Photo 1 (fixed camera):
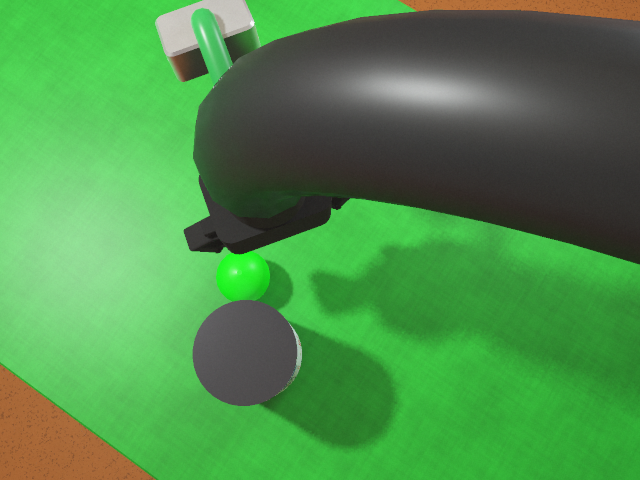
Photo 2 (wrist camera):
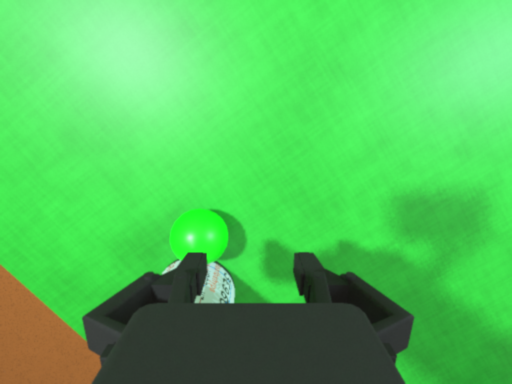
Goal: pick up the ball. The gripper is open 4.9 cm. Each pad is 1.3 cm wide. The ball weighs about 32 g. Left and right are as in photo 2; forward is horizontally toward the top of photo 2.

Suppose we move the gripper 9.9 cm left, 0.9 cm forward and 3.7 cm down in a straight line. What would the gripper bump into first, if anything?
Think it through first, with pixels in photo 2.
Path of the gripper's tip: [250, 262] to [108, 223]
Height above the table: 8.8 cm to 5.1 cm
Nothing is in the way.
Answer: Nothing
